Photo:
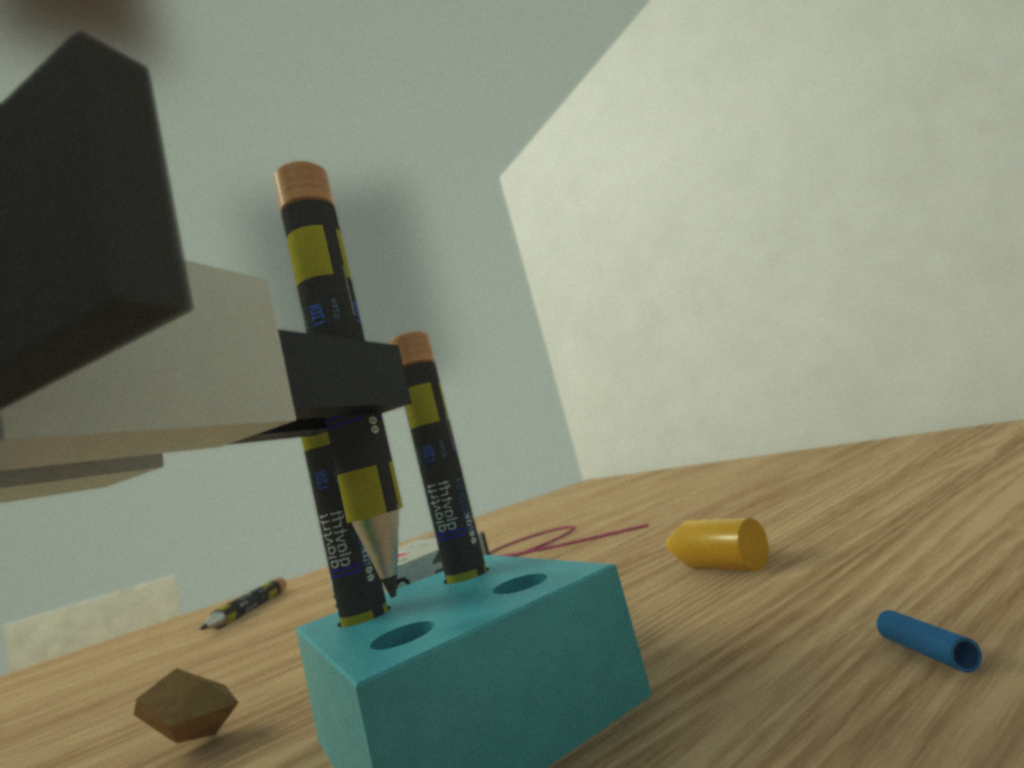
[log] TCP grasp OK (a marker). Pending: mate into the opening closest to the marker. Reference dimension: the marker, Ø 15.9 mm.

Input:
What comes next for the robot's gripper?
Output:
It's lined up and straight, so slide it straight in.
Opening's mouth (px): x=402, y=634
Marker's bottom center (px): x=393, y=596
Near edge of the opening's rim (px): x=404, y=643
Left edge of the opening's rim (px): x=369, y=646
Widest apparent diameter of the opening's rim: 68 px
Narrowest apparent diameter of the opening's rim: 18 px
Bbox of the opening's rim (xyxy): [370, 621, 434, 649]
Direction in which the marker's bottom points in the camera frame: [0.25, 0.96, -0.12]
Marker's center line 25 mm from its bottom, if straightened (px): x=373, y=508
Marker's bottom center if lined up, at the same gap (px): x=394, y=596
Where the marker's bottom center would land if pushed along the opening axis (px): x=402, y=634
